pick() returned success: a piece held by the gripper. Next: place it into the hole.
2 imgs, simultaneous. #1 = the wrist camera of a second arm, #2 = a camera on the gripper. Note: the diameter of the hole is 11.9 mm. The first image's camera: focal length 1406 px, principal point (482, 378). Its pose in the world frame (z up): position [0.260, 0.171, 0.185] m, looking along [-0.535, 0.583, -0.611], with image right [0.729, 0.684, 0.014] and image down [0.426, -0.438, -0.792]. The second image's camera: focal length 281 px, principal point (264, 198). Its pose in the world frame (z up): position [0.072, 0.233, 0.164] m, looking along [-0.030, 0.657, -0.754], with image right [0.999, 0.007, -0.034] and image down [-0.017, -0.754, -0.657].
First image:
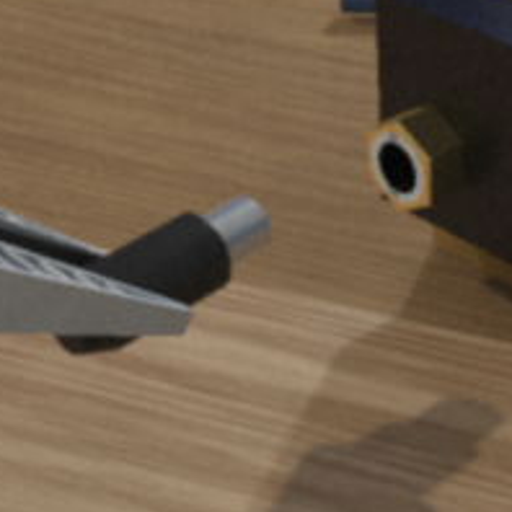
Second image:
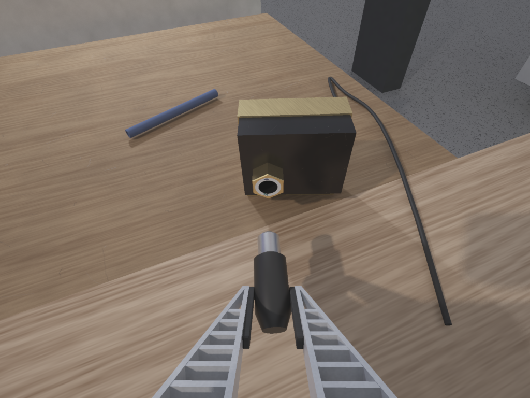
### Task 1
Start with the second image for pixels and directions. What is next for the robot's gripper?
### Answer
Tilt the piece's back end 3° left and 2° to the near side, pivoting on its leading end. Shift the piece 3.8 mm to the far side. Then guide it straight in.
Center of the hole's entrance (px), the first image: (397, 168)
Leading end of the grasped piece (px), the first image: (257, 219)
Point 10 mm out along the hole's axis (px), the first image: (362, 184)
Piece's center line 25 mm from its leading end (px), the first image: (157, 276)
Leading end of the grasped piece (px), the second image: (268, 235)
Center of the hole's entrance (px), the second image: (268, 187)
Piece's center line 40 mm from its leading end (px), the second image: (273, 315)
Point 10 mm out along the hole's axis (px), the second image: (268, 199)
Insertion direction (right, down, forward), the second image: [0.01, -0.75, 0.66]
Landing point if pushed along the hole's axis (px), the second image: (268, 182)
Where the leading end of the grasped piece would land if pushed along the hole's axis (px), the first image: (397, 152)
